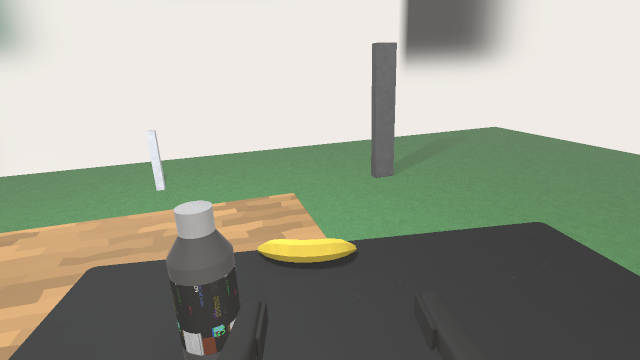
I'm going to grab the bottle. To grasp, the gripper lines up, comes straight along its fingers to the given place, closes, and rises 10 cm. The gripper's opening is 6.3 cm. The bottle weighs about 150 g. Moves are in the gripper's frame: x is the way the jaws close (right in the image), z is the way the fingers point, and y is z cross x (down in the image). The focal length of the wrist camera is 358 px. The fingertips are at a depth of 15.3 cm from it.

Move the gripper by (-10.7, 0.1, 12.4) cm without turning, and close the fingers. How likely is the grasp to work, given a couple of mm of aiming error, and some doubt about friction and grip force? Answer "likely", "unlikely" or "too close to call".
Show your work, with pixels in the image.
Open fingertips: (141, 211) and (226, 207)
Their height above the table: 13.0 cm
Way in: clear.
The fingers overlap it by 1.1 cm from their tips.
Width at the pads: 2.6 cm
Once gripped, the pads press on it about 15° from head-on.
Weight: about 150 g
Center of mass: (206, 291)
The pads can hold that.
Answer: likely

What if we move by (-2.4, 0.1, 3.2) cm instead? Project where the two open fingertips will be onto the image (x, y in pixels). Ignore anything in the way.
(227, 274) and (350, 268)

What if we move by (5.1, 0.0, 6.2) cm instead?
(364, 238) and (469, 233)

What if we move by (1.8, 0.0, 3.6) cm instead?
(309, 264) and (428, 258)

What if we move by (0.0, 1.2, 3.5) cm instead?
(276, 287) and (394, 281)

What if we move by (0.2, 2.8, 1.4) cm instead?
(278, 340) and (407, 333)

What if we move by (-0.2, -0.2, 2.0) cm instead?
(267, 281) and (398, 274)

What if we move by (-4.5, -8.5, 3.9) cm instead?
(161, 104) and (299, 98)
